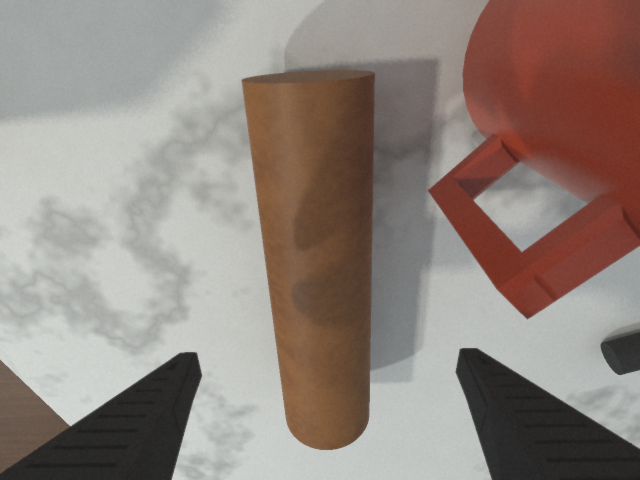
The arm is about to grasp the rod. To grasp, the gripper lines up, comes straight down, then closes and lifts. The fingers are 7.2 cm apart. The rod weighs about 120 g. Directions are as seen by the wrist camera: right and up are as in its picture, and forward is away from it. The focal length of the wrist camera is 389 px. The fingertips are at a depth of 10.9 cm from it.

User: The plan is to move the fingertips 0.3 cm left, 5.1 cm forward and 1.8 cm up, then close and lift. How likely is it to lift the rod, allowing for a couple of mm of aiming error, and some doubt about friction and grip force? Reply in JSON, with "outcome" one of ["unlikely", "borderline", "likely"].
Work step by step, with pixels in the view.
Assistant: Open fingertips: (231, 280) and (406, 277)
Their height above the table: 1.8 cm
Way in: clear.
The fingers overlap it by 2.3 cm from their tips.
Width at the pads: 4.0 cm
Once gripped, the pads press on it head-on.
Weight: about 120 g
Center of mass: (319, 280), 0.1 cm horizontally from the middle of where it's gripped
The pads can hold that.
Answer: {"outcome": "likely"}
